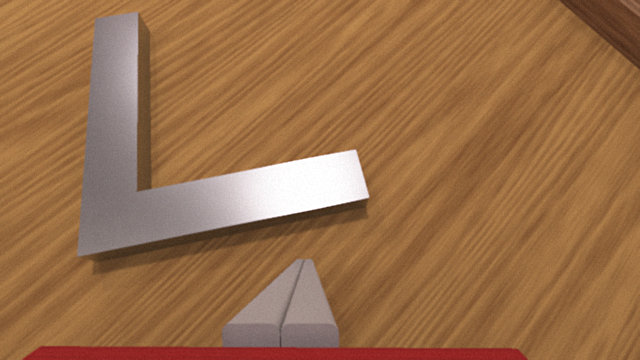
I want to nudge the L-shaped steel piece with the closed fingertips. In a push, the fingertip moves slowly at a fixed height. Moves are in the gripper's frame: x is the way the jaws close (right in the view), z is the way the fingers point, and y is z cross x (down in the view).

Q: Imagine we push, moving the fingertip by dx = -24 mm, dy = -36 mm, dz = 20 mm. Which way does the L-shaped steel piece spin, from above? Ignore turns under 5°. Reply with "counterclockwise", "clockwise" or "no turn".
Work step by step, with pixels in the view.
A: The push goes from (304, 272) to (260, 191).
In the view, it goes mostly up.
The center of mass is at (173, 152). Projected to the push's height, it's at (176, 155).
The push's line passes right of the center of mass.
Pushing up, right of the center of mass, turns it counterclockwise.
Answer: counterclockwise

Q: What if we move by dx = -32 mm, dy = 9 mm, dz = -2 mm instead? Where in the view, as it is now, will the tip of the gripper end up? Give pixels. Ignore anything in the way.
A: (238, 291)
